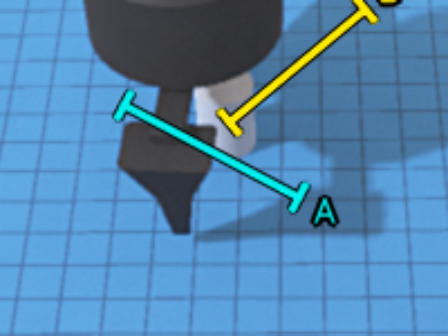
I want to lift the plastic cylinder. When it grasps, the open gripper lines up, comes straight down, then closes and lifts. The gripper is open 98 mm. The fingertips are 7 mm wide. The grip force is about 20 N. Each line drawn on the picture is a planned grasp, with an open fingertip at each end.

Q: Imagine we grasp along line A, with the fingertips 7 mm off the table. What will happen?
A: It slips out as the fingers close.
